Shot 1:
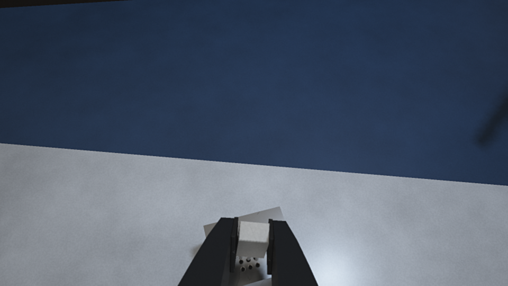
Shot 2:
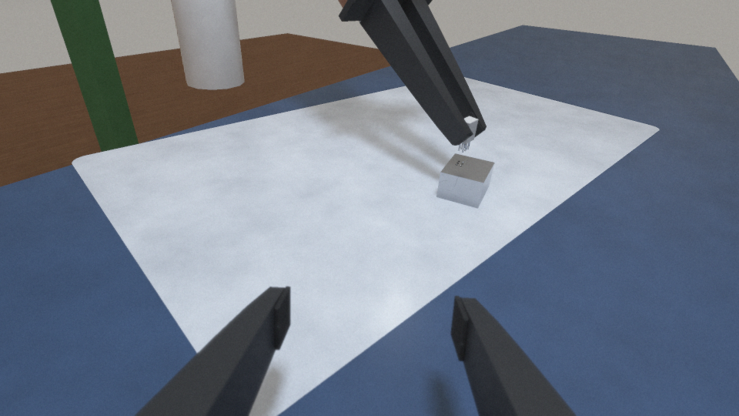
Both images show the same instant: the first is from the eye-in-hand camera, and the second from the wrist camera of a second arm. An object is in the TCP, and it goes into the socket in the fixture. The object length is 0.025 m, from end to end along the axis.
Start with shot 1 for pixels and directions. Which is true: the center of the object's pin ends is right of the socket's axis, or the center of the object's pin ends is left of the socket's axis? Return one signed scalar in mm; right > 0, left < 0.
-0.6
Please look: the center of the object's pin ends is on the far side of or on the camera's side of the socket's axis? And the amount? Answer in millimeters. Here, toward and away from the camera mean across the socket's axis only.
0.3 mm to the far side
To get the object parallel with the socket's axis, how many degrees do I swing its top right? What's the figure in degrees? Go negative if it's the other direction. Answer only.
-4
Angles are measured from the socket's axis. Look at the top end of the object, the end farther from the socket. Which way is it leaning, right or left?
Right
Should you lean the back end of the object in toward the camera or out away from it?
toward
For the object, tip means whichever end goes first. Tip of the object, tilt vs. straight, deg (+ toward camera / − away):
3°
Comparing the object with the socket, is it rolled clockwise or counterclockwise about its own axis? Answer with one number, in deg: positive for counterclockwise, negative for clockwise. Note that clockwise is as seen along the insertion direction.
-19
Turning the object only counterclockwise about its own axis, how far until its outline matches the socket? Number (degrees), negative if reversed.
19
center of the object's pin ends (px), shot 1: (248, 254)
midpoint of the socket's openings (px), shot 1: (249, 263)
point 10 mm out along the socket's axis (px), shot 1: (249, 256)
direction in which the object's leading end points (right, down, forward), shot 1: [-0.09, 0.61, 0.79]
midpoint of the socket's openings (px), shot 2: (459, 163)
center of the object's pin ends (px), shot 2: (463, 149)
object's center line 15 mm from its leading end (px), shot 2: (466, 131)
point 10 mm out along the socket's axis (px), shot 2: (462, 151)
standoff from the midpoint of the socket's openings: 11.4 mm
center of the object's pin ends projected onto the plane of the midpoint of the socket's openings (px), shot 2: (460, 163)
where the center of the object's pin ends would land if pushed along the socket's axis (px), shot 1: (248, 262)
